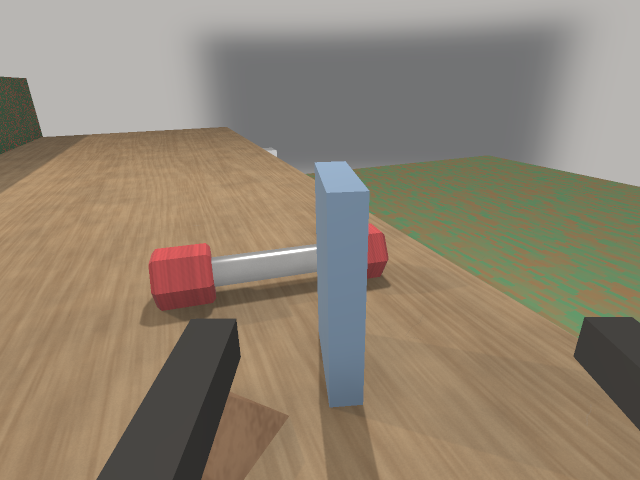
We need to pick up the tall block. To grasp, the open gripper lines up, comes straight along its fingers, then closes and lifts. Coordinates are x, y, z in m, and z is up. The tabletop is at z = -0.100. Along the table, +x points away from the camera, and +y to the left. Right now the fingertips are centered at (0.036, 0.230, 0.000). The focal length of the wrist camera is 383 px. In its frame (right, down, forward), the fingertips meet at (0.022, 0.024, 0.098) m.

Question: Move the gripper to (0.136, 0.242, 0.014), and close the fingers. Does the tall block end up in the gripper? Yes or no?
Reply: Yes

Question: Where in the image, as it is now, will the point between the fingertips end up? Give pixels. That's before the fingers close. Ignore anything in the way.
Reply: (339, 185)

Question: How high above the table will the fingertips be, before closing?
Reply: 0.114 m

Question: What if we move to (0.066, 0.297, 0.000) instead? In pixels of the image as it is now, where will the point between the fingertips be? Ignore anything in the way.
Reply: (181, 281)

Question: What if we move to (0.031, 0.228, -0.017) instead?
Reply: (411, 399)

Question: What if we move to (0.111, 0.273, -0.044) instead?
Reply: (277, 318)

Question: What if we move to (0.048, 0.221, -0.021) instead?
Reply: (420, 365)

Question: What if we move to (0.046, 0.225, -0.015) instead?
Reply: (412, 357)

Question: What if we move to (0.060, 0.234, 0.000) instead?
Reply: (376, 288)

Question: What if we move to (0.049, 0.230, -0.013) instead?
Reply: (393, 342)

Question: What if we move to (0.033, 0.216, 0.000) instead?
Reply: (464, 339)
